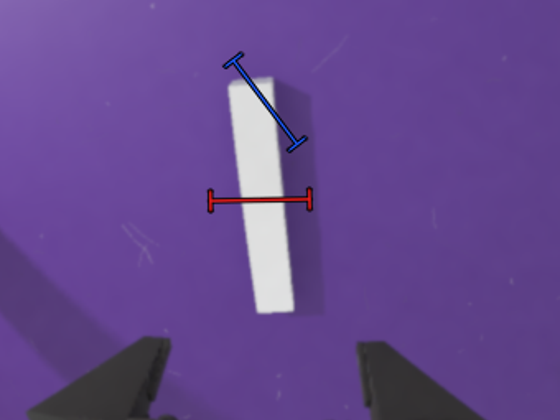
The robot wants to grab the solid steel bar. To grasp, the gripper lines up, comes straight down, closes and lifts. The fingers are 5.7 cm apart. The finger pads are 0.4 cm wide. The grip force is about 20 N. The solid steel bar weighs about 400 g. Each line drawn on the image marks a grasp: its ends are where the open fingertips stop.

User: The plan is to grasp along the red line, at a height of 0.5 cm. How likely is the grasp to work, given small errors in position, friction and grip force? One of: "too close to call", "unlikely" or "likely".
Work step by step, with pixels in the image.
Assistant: Open fingertips: (210, 200) and (309, 199)
Way in: clear.
The fingers overlap it by 1.2 cm from their tips.
Width at the pads: 2.1 cm
Once gripped, the pads press on it head-on.
Weight: about 400 g
Center of mass: (264, 203), 0.1 cm horizontally from the middle of where it's gripped
The pads can hold that.
Answer: likely
